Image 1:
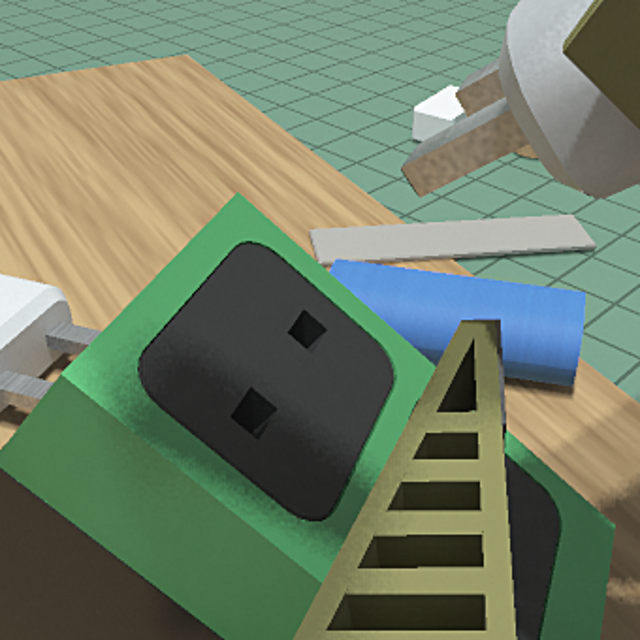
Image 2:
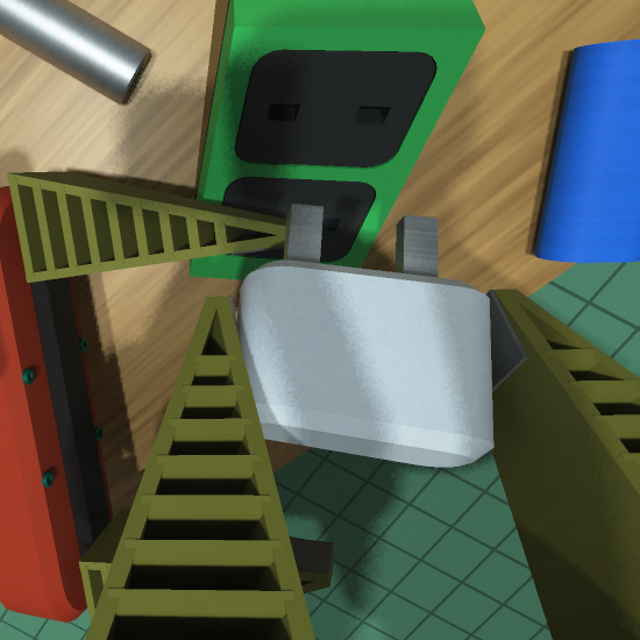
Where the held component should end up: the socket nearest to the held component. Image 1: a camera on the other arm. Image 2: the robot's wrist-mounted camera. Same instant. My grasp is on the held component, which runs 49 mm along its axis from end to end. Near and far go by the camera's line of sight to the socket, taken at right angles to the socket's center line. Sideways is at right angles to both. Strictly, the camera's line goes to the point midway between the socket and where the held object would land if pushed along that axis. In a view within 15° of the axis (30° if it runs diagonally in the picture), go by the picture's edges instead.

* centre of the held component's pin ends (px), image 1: [443, 133]
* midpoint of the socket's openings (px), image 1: [282, 369]
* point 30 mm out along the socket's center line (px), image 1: [408, 249]
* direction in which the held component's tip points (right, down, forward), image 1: [-0.77, 0.29, 0.57]
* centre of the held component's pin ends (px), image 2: [360, 213]
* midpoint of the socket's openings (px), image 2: [327, 113]
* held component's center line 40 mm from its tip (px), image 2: [352, 396]
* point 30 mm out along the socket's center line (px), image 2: [339, 191]
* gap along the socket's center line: 44.9 mm
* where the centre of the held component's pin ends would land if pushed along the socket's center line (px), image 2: [337, 88]
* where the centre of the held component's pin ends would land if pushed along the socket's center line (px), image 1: [246, 337]

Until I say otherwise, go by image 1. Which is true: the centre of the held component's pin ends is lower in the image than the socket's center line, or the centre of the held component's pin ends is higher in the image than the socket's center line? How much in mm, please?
higher, 7.2 mm

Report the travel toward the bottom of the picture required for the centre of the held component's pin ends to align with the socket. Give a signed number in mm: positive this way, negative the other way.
+7.2

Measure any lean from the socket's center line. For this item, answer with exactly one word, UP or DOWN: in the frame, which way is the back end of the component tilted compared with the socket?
DOWN

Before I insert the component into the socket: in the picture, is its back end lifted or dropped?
Dropped
